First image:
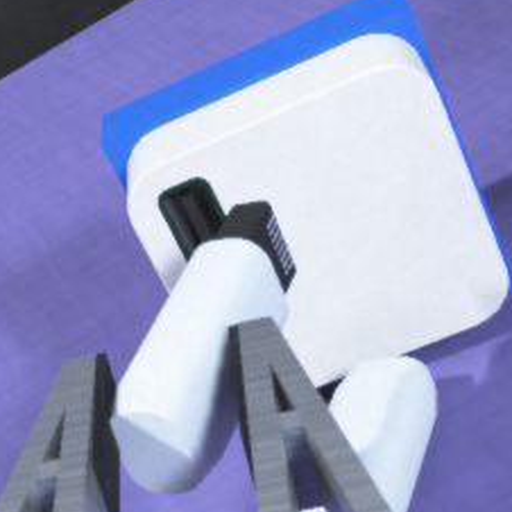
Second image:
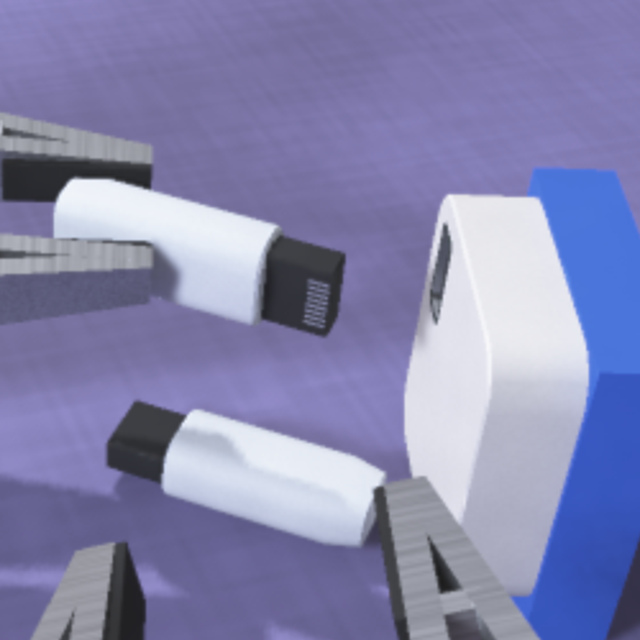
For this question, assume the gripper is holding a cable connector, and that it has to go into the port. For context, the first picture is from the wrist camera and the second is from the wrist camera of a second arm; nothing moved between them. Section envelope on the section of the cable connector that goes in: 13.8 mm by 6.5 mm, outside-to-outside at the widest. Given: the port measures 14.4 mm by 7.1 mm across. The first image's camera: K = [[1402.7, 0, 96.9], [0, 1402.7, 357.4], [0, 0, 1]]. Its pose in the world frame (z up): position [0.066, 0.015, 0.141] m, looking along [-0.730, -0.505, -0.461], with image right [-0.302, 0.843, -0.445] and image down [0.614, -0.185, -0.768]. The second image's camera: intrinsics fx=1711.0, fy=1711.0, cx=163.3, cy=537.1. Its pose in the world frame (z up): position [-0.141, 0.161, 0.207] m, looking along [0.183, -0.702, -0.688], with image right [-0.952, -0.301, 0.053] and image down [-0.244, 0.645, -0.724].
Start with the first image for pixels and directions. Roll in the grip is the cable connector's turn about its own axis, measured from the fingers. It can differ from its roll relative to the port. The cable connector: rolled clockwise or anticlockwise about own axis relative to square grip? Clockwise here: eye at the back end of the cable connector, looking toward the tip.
Anticlockwise
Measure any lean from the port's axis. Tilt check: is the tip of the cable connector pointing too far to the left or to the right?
right
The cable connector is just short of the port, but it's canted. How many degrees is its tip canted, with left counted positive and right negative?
-22°
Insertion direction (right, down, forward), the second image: [1.00, 0.03, 0.05]
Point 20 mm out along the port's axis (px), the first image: (204, 283)
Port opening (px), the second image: (440, 273)
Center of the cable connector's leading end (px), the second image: (336, 296)
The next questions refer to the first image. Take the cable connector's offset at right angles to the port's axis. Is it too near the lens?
Yes
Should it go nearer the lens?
No
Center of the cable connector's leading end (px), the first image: (264, 239)
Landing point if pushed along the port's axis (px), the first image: (255, 186)
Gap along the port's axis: 19 mm
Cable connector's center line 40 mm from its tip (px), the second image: (111, 232)
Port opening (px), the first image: (199, 225)
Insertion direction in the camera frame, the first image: [0.02, -0.52, 0.85]
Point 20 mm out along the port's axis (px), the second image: (322, 269)
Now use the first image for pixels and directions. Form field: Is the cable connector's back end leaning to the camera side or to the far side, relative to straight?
The back end leans 7° to the far side.
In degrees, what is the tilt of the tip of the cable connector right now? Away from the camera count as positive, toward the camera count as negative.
-7°
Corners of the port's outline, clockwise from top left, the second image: (444, 225), (450, 249), (436, 320), (431, 296)
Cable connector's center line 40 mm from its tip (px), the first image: (175, 411)
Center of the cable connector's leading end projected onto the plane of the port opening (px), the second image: (452, 300)
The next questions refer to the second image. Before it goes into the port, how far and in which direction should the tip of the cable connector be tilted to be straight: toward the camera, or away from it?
19° away from the camera
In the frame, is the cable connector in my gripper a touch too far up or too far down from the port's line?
down
